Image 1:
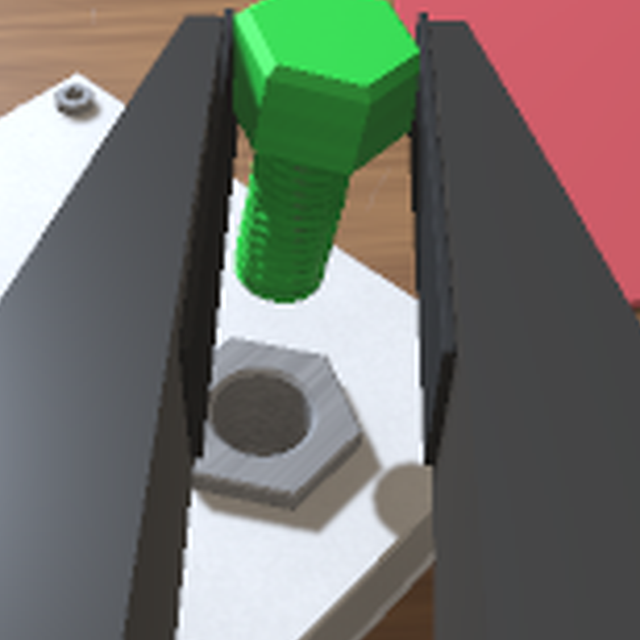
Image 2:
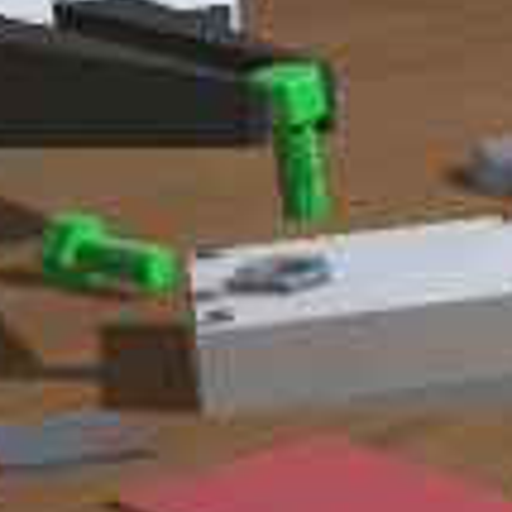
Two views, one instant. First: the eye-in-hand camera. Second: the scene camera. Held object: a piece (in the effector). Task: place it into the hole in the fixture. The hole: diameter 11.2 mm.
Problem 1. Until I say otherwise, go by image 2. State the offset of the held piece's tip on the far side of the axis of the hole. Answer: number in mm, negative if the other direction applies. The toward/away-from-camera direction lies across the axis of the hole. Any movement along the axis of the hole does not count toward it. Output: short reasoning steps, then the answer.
Image 2: tip at (304, 213), hole at (283, 267)
Image 1: tip at (278, 270), hole at (262, 411)
Let g be the gap along the axis, d the offset away from image 2's camera, and s the offset to the right in image 2
s ≈ 5.7 mm
In image 2 it looks 11.2 mm out along the axis: 0.96 g + 0.28 d = 11.2
In image 1 it looks 15.2 mm out along the axis: 0.57 g - 0.63 d + 0.52 s = 15.2
Solving: g = 13.7 mm, d = -7.0 mm
Answer: -7.0
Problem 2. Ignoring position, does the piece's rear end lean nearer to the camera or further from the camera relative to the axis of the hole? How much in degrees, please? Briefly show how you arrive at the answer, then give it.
If it were straight, the piece would be seen about 75° from end-on
It's seen about 72° from end-on
Its rear end leans 75 - 72 = 3° nearer to the camera, so its tip points further from the camera
Answer: 3° nearer
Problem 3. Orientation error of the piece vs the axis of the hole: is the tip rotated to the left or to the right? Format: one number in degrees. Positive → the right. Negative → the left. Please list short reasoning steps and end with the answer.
Tip at (304, 213)
30 mm back along its center line: (284, 82)
If it were straight, that would be at (292, 80)
The difference has a component of 8.5 px to the left
At about 4.66 px/mm, that's 8.5 / 4.66 = 1.8 mm
Its rear end leans asin(1.8 / 30) = 3° that way, so its tip points to the right
Answer: 3
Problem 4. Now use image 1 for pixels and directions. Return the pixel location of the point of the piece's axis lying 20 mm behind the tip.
(310, 132)
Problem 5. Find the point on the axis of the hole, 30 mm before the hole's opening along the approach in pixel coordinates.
(283, 224)
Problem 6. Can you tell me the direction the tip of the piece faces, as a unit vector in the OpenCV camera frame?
[-0.14, 0.77, 0.62]
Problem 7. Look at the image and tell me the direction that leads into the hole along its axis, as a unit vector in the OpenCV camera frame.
[-0.06, 0.78, 0.62]
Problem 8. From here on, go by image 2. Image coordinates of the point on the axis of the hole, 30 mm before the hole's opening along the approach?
(271, 136)
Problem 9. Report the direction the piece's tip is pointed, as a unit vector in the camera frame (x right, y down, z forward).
[0.12, 0.96, 0.25]
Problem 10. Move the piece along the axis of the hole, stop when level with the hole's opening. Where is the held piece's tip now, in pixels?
(310, 273)
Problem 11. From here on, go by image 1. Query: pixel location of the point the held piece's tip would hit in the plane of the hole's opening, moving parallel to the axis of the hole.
(269, 348)
